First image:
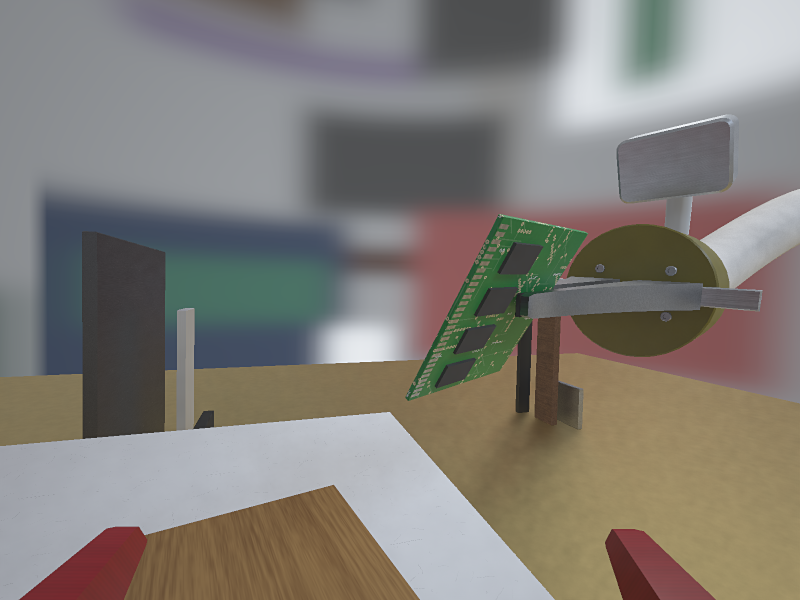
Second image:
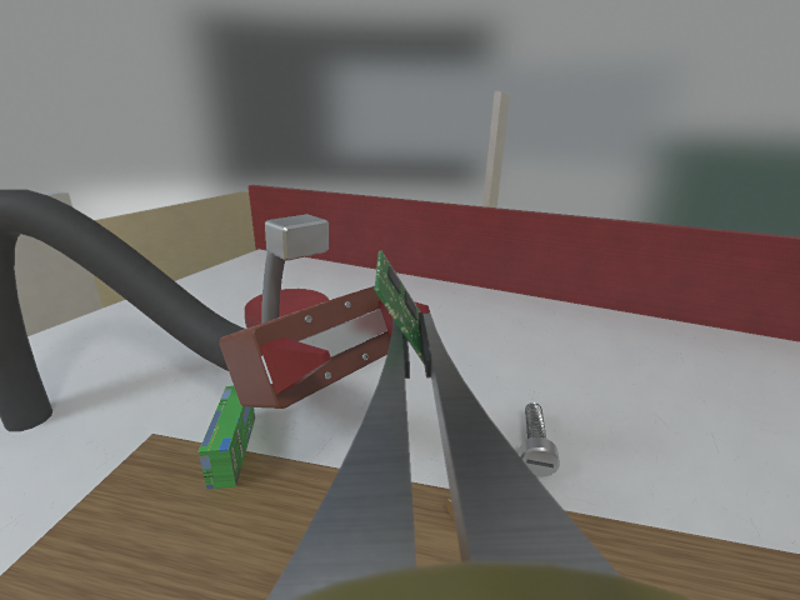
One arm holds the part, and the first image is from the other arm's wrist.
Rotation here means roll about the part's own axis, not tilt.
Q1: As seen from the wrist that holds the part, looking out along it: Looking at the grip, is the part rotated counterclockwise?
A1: Yes
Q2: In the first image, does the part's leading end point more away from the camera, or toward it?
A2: Toward
